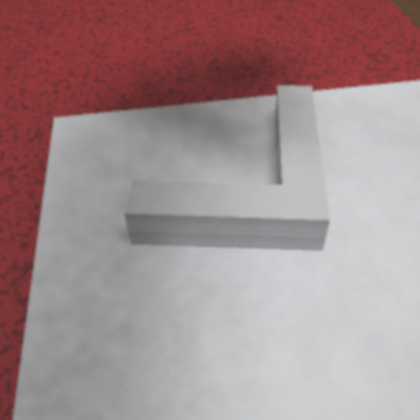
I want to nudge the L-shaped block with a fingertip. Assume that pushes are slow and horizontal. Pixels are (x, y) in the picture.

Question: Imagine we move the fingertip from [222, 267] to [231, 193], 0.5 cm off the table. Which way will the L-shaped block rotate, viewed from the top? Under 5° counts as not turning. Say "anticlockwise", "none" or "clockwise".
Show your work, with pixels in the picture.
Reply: In the picture, it goes mostly up.
The center of mass is at [262, 180]. Projected to the push's height, it's at [261, 190].
The push's line passes left of the center of mass.
Pushing up, left of the center of mass, turns it clockwise.
Answer: clockwise
